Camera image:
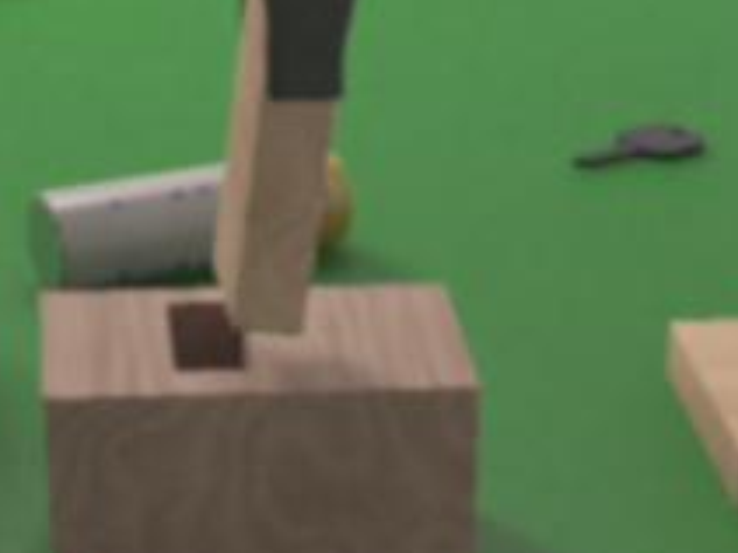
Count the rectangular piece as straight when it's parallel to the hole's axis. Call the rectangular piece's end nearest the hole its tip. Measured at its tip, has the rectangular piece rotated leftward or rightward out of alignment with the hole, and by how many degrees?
Leftward, 8°
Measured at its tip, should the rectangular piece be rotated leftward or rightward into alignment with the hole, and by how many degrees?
Rightward, 8°
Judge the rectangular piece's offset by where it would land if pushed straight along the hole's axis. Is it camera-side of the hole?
Yes.
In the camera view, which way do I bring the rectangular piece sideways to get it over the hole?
To the left
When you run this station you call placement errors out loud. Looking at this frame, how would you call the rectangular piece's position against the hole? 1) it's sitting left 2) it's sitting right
2
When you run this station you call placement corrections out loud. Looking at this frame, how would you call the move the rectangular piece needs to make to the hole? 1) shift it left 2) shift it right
1
